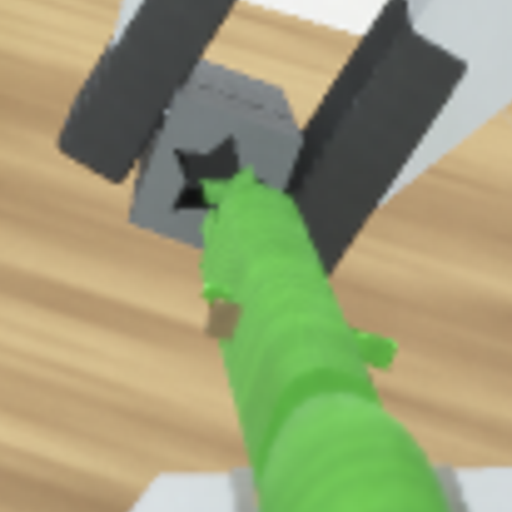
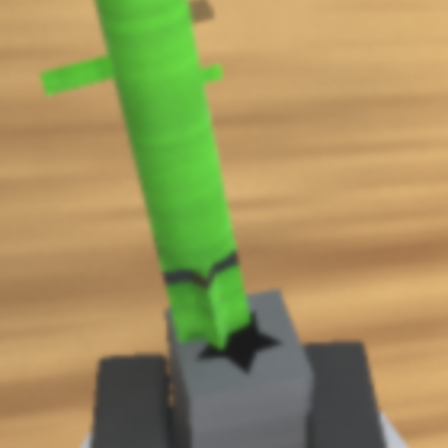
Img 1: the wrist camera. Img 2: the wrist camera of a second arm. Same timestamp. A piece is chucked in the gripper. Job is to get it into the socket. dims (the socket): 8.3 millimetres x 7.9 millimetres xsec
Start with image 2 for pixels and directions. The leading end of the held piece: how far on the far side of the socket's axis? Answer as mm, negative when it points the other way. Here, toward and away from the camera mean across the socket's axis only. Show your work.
Tip at [212, 326], socket at [236, 340]
Gap along the axis ≈ 1.6 mm
Pushed straight in, it lands at [212, 339]
Its miss has a component of 2.7 px further from the camera
Scale that way ≈ 7.89 px/mm
Offset = 2.7 / 7.89 = 0.3 mm
=> 0.3

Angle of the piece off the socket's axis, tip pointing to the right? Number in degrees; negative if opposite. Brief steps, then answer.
Tip at [212, 326]
30 mm back along its center line: [145, 24]
If it were straight, that would be at [201, 32]
The difference has a component of 56.7 px to the left
At about 13.65 px/mm, that's 56.7 / 13.65 = 4.2 mm
Its tail end leans asin(4.2 / 30) = 8° that way, so its tip points to the right
=> 8

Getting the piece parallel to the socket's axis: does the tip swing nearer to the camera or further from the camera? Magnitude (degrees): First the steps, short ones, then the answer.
If it were straight, the piece would be seen about 45° from end-on
It's seen about 50° from end-on
Its tail end leans 50 - 45 = 5° further from the camera, so its tip points nearer to the camera
=> further, 5°

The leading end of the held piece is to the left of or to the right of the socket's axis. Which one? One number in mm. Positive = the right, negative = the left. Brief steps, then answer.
Tip at [212, 326], socket at [236, 340]
Gap along the axis ≈ 1.6 mm
Pushed straight in, it lands at [212, 339]
Its miss has a component of 23.8 px to the left
Scale that way ≈ 11.04 px/mm
Offset = 23.8 / 11.04 = 2.2 mm
=> -2.2

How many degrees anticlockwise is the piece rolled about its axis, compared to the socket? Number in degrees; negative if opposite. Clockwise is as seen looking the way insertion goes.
2
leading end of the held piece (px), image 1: [235, 202]
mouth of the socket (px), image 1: [214, 181]
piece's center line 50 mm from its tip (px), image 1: [323, 461]
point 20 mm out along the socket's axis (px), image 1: [217, 226]
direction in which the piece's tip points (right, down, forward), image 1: [-0.01, -0.29, 0.96]
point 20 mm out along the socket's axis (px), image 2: [233, 163]
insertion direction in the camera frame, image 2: [0.00, 0.75, 0.66]
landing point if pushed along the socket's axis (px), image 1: [234, 198]
